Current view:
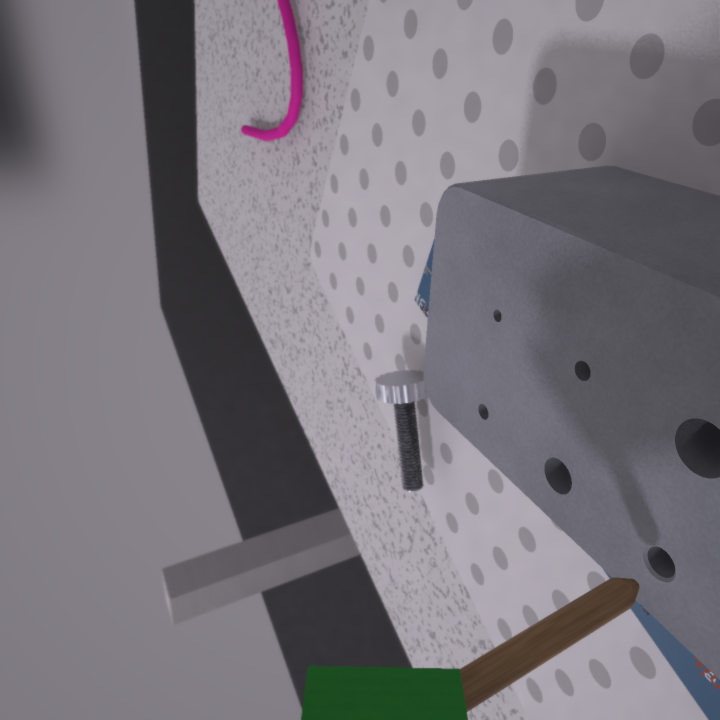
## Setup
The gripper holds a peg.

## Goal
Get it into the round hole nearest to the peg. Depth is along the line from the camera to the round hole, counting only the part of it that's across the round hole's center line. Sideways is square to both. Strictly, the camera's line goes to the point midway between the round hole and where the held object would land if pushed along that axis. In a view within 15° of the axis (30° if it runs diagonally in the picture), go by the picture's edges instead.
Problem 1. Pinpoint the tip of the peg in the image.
(634, 584)

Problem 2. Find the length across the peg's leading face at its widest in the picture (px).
13

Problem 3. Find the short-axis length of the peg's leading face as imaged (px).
6

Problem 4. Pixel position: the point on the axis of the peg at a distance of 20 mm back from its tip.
(548, 637)

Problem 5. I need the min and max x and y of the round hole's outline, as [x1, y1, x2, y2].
[645, 547, 673, 579]

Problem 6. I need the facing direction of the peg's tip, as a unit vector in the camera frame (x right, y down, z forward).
[0.88, -0.31, 0.36]

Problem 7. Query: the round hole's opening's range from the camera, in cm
13.0 cm

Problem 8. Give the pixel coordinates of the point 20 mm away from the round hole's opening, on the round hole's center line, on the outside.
(576, 603)

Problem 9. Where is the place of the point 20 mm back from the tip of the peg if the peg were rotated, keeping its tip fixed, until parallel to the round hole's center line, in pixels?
(548, 627)

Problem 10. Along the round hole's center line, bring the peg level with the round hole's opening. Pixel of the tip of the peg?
(662, 570)

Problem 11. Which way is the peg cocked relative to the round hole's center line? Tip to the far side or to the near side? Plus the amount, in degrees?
5.1° to the near side

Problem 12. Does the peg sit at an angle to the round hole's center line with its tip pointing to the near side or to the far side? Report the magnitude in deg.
5.1° to the near side

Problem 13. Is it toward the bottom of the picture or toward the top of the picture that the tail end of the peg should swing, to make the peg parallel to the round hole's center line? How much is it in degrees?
3.8° up

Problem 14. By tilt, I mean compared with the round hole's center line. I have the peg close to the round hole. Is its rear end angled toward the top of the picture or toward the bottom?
Bottom
